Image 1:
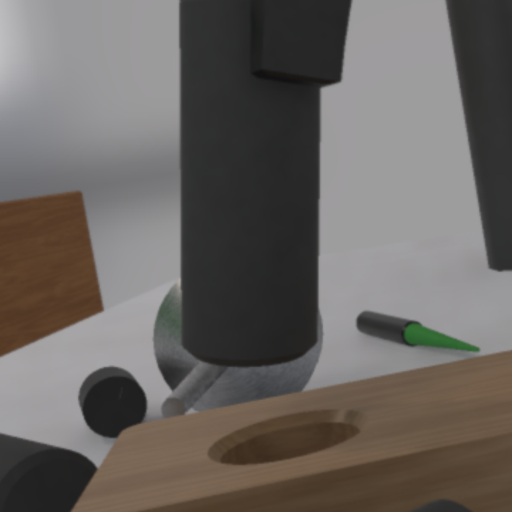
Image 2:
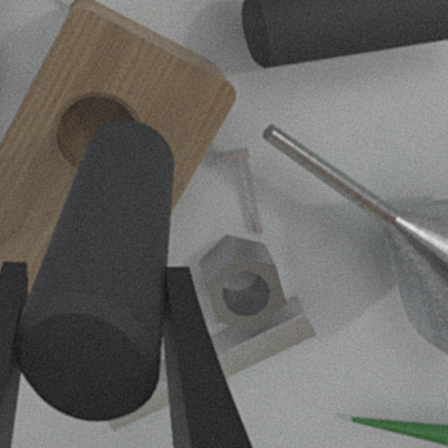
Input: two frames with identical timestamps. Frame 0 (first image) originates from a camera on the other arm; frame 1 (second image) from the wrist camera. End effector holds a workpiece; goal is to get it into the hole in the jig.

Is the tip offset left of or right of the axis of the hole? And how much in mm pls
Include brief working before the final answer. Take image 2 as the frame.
Tip at [129, 158], hole at [96, 138]
Gap along the axis ≈ 15.5 mm
Pushed straight in, it lands at [127, 137]
Its miss has a component of 30.4 px right
Scale that way ≈ 3.14 px/mm
Offset = 30.4 / 3.14 = 9.7 mm
So: Right, 9.7 mm

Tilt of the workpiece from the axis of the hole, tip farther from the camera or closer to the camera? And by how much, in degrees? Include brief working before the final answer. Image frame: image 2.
If it were straight, the workpiece would be seen about 24° from end-on
It's seen about 31° from end-on
Its back end leans 31 - 24 = 7° farther from the camera, so its tip points closer to the camera
So: Closer, 7°

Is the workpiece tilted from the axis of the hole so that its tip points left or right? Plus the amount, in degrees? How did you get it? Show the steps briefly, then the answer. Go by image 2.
Tip at [129, 158]
50 mm back along its center line: [100, 289]
If it were straight, that would be at [142, 266]
The difference has a component of 43.1 px left
At about 5.03 px/mm, that's 43.1 / 5.03 = 8.6 mm
Its back end leans asin(8.6 / 50) = 10° that way, so its tip points right
So: Right, 10°

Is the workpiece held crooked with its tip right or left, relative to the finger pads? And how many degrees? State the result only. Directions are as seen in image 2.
Right, 9°
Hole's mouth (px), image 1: [289, 435]
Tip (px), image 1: [250, 350]
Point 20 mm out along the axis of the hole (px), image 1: [270, 330]
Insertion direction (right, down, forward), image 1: [0.16, 0.99, 0.06]
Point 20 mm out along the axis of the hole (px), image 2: [96, 165]
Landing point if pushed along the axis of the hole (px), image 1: [264, 428]

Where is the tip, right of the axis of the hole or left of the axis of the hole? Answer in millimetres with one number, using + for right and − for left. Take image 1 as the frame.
-4.4

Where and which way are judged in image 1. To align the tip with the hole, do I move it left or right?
Right
